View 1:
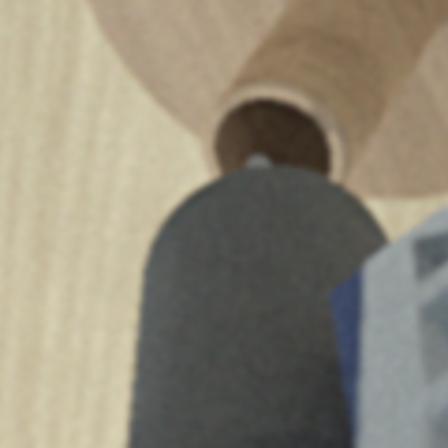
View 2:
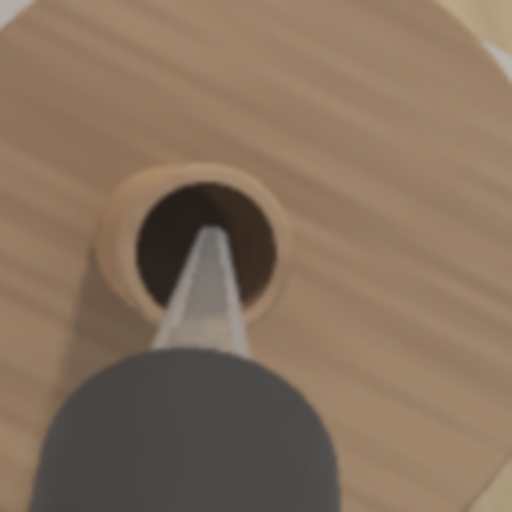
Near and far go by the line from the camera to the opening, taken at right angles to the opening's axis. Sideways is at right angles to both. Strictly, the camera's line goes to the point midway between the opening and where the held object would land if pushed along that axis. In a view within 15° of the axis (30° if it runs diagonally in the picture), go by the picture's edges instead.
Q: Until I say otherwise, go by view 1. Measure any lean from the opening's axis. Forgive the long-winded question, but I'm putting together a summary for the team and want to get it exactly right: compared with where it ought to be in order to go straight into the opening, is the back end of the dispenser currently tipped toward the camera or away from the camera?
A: Toward
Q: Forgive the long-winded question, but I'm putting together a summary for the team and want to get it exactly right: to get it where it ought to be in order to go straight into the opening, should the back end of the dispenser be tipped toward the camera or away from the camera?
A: Away
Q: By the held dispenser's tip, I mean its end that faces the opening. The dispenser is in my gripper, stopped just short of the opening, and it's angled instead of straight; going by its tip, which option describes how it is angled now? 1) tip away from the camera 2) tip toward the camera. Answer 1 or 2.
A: 1
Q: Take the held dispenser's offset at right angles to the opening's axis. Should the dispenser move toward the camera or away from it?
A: toward
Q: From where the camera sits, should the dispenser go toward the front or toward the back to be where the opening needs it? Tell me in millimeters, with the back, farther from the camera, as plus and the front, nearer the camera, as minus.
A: -1.0 mm
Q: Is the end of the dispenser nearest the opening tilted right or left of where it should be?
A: left
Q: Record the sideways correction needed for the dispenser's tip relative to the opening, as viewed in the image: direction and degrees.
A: Right, 9°
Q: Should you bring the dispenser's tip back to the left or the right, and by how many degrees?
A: The right, 9°
